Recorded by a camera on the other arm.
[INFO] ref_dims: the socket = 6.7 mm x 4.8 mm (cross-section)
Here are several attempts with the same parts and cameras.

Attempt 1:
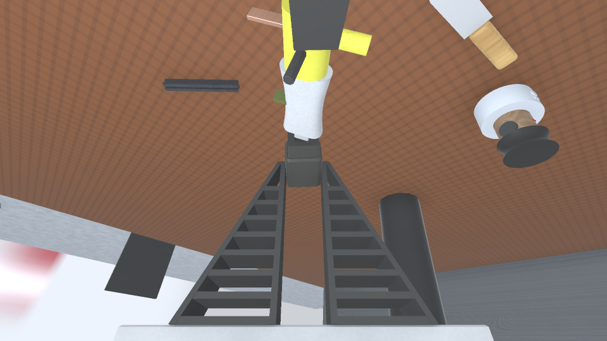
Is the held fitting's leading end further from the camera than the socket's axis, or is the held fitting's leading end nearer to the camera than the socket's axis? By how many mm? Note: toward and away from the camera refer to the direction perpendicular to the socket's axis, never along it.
0 mm

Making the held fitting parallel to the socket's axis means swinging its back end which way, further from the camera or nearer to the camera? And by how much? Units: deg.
further, 17°

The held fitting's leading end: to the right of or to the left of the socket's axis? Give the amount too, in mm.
0 mm

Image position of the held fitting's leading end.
(302, 135)

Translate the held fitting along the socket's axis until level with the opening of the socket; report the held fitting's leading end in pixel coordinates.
(302, 137)

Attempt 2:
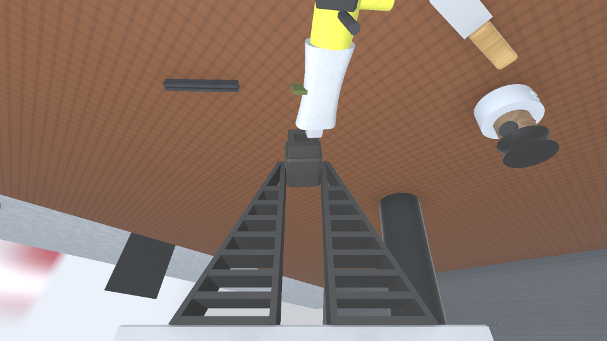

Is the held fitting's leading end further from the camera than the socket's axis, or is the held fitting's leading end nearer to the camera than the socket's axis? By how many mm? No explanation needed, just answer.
nearer, 2 mm

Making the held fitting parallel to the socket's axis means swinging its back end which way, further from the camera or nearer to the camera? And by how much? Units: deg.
nearer, 1°

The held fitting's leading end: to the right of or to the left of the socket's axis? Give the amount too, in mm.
right, 4 mm

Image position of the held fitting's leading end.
(313, 134)

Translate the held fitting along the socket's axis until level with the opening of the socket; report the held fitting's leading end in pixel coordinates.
(313, 140)

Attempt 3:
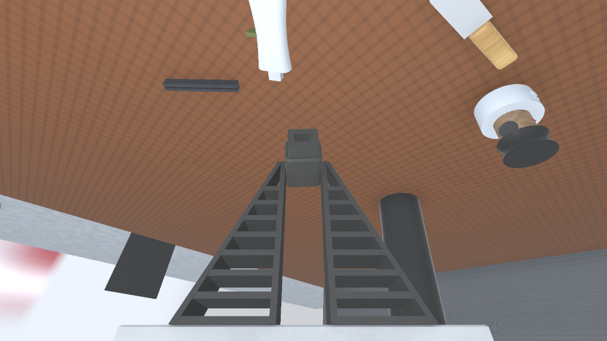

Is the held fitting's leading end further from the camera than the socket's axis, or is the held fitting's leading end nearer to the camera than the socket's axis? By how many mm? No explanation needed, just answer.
further, 33 mm

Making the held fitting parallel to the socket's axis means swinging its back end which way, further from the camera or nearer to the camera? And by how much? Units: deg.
further, 2°

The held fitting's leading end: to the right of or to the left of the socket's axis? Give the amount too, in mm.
left, 10 mm

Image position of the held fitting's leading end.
(276, 78)

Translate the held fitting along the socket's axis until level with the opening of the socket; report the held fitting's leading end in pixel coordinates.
(277, 93)

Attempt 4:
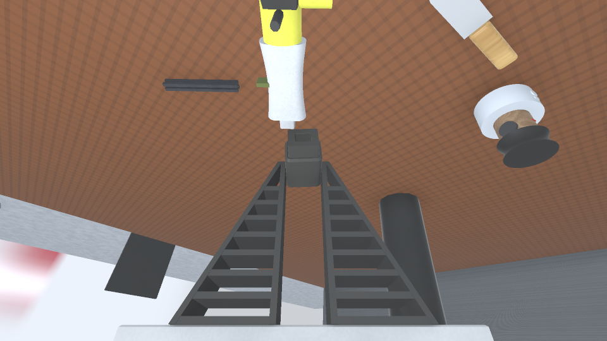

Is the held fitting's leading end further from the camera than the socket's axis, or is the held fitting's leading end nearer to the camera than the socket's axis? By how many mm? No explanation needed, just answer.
further, 7 mm

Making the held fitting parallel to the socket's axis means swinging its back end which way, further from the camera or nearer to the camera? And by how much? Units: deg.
0°

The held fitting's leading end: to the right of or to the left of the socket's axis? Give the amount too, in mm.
left, 6 mm

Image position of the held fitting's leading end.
(287, 125)

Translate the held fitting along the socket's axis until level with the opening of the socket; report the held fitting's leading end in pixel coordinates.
(287, 126)

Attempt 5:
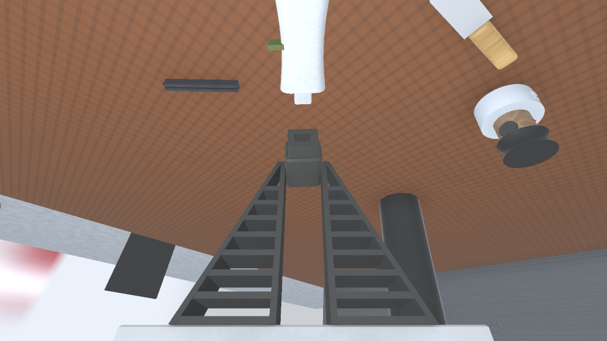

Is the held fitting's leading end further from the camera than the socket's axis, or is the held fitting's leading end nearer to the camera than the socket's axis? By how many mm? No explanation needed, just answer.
0 mm

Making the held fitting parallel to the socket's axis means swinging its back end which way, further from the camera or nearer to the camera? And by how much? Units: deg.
0°

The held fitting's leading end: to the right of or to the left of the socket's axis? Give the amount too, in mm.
0 mm

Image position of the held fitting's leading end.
(302, 101)

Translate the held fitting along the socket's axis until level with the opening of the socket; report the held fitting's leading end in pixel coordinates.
(303, 137)

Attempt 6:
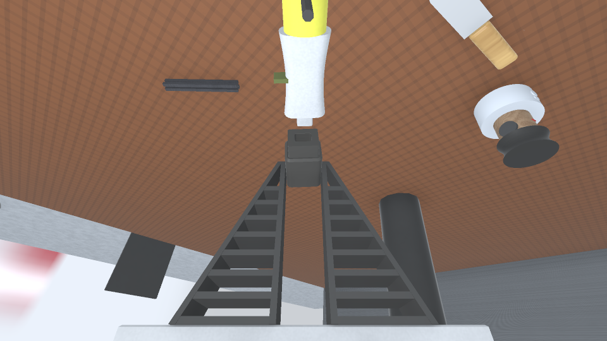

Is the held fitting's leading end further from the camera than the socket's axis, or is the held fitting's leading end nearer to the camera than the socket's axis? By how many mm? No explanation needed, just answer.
further, 2 mm

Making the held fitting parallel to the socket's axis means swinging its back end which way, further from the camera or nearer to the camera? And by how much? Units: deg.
further, 3°

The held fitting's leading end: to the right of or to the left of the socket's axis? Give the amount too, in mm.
right, 1 mm

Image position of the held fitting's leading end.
(304, 123)

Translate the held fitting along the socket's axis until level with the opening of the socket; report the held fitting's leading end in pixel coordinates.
(304, 134)

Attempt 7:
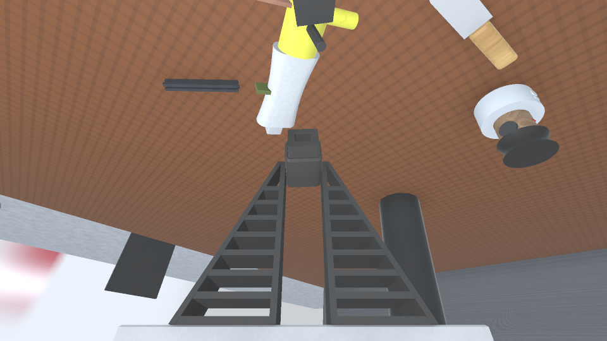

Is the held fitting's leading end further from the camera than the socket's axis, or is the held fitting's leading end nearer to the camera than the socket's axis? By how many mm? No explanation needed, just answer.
further, 3 mm

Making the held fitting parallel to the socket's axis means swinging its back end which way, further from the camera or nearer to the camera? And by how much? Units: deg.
further, 4°

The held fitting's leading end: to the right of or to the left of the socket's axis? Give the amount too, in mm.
left, 12 mm

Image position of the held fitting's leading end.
(272, 131)

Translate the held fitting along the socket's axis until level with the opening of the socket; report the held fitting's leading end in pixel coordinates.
(273, 133)
